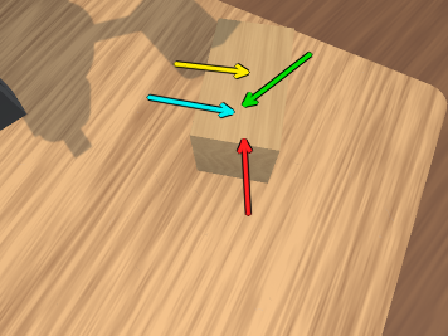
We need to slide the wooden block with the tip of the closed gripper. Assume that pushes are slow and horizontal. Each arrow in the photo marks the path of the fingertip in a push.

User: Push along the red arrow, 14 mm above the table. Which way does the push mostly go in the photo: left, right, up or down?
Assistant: up

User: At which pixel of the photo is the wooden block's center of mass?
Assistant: (243, 102)

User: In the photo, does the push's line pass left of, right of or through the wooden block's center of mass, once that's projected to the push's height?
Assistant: Through it

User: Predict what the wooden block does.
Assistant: It slides along with almost no turn.
